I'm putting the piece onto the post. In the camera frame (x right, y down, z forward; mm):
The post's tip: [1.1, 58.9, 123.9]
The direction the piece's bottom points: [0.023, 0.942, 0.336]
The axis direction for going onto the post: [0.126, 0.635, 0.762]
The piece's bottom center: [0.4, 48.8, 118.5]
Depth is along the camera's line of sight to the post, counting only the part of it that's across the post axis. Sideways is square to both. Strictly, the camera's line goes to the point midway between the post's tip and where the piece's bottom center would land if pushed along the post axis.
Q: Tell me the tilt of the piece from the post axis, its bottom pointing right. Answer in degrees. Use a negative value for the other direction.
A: -16

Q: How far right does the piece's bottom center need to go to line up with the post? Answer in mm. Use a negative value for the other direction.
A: -2.3

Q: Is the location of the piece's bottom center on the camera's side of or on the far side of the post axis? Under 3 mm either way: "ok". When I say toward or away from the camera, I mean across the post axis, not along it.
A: far side

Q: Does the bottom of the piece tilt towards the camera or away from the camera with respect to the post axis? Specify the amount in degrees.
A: towards, 27°
